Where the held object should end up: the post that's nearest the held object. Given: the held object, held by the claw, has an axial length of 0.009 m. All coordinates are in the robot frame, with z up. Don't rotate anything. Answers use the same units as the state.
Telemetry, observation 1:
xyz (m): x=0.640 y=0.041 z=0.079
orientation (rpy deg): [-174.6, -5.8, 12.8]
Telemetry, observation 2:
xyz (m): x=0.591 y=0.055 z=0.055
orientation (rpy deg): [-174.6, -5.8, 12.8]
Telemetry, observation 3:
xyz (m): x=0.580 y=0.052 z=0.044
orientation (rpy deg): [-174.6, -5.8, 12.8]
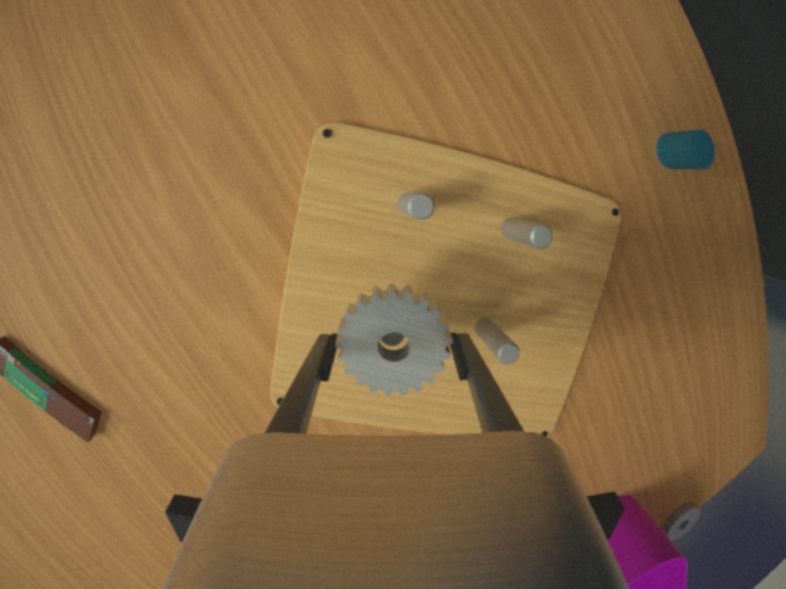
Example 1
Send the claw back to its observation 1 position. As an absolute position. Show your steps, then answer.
Now at x=0.580 y=0.052 z=0.044
Move by x=0.060 y=-0.011 z=0.035
x: 0.580 + 0.060 = 0.640
y: 0.052 - 0.011 = 0.041
z: 0.044 + 0.035 = 0.079
Answer: x=0.640 y=0.041 z=0.079
